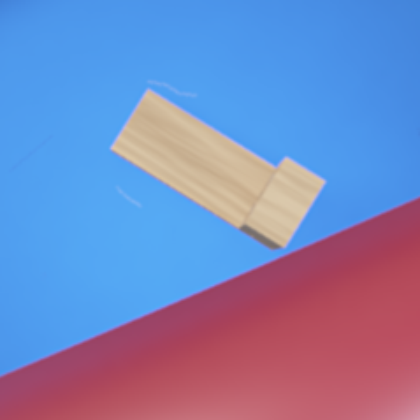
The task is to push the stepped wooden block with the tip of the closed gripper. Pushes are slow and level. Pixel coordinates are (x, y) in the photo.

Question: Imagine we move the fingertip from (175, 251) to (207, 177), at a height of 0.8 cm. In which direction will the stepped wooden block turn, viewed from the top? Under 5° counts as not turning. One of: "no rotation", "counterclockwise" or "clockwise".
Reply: clockwise
